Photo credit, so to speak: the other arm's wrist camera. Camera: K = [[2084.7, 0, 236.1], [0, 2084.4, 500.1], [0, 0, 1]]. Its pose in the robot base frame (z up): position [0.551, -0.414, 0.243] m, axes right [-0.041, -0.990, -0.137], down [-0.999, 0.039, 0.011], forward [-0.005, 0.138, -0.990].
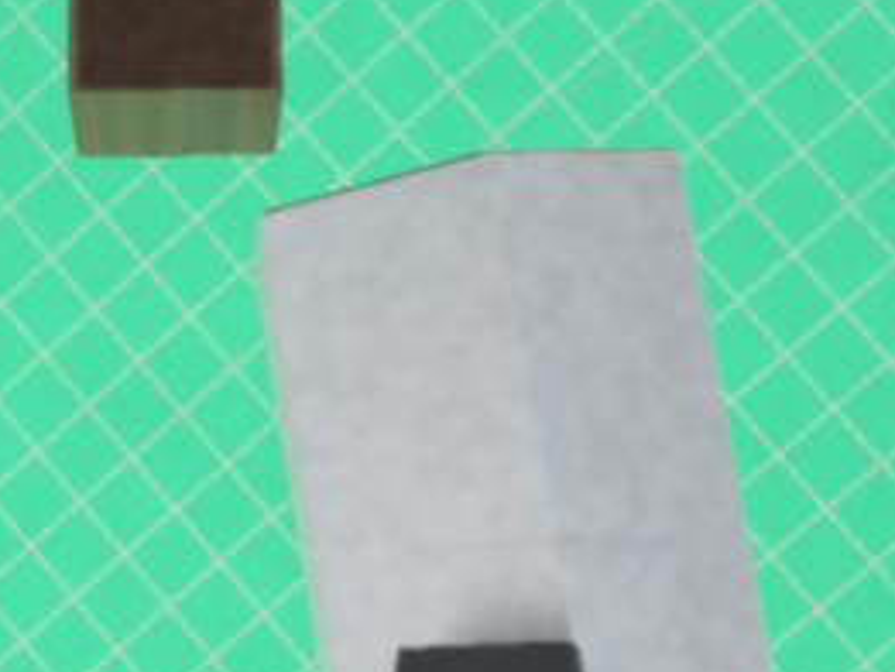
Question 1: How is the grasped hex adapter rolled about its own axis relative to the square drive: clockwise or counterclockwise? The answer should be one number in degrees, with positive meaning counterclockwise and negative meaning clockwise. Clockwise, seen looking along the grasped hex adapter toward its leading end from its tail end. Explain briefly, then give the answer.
Across its leading end, its midline runs from [255, 234] to [650, 172]
Matched to the square drive, that would run from [255, 234] to [649, 172]
So it's rolled about 0°
Answer: 0
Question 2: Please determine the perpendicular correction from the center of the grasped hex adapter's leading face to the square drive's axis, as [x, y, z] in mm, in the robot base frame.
[0.7, 12.3, 4.5]
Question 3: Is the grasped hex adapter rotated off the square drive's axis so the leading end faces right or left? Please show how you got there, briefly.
Leading end at [453, 203]
20 mm back along its center line: [526, 626]
If it were straight, that would be at [468, 630]
The difference has a component of 60.7 px right
At about 21.96 px/mm, that's 60.7 / 21.96 = 2.8 mm
Its tail end leans asin(2.8 / 20) = 8° that way, so its leading end points left
Answer: left
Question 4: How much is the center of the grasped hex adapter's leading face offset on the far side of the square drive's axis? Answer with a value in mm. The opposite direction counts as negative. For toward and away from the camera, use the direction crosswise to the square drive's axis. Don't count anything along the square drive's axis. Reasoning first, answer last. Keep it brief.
Leading end at [453, 203], square drive at [176, 125]
Gap along the axis ≈ 3.1 mm
Pushed straight on, it lands at [451, 138]
Its miss has a component of 23.1 px to the far side
Scale that way ≈ 6.83 px/mm
Offset = 23.1 / 6.83 = 3.4 mm
Answer: 3.4
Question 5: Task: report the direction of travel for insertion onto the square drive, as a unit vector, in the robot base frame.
[0.99, 0.00, -0.15]
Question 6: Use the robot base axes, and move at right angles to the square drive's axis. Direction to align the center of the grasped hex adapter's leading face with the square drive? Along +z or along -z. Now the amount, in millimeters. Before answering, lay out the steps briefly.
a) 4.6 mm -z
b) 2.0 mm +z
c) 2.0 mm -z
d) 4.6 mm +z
Move right ≈ -12.7 mm, along [-0.01, -1.00, -0.10]
Move to the far side ≈ -3.4 mm, along [-0.15, 0.10, -0.98]
z: -12.7 × -0.1 + -3.4 × -0.98 = 4.6 mm
Answer: d
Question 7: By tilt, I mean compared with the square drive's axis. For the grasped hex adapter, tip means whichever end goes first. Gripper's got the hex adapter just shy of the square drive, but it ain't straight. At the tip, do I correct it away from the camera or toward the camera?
Away
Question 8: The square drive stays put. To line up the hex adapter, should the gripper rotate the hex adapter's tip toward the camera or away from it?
Rotate the tip 5° away from the camera.
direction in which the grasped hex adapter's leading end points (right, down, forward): [-0.16, -0.98, 0.07]
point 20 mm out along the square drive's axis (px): [183, 560]
